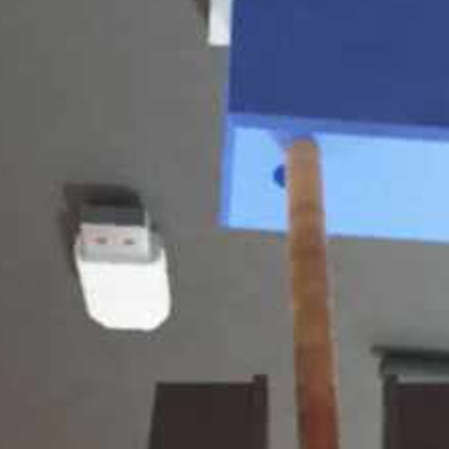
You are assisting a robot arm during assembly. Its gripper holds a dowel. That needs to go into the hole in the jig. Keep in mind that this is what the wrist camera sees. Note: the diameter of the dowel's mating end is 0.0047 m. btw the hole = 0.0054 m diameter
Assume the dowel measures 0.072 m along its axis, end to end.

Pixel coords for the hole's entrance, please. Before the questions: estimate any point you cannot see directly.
(293, 176)
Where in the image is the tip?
(302, 152)
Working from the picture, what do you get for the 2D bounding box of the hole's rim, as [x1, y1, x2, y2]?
[272, 161, 314, 190]
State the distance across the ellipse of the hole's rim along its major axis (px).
42 px
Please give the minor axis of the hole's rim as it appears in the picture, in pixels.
28 px
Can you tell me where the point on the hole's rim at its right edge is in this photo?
(314, 176)
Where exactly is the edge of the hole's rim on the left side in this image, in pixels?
(272, 175)
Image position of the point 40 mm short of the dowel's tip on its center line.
(318, 424)
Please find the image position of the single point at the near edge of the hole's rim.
(293, 161)
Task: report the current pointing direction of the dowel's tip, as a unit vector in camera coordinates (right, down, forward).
[-0.05, -0.87, 0.49]
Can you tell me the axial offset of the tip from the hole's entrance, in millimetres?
0.3 mm
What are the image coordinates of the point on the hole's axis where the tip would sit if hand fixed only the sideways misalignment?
(293, 177)
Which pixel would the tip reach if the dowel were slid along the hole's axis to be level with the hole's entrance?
(302, 151)
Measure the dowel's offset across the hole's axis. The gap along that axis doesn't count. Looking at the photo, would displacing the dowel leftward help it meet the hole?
Yes
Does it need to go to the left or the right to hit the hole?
left
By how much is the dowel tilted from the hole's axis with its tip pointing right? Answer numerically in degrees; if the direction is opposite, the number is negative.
-3
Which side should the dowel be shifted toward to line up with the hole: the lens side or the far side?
the far side
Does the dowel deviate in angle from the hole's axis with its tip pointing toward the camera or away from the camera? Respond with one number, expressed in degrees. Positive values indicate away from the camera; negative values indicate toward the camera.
-1
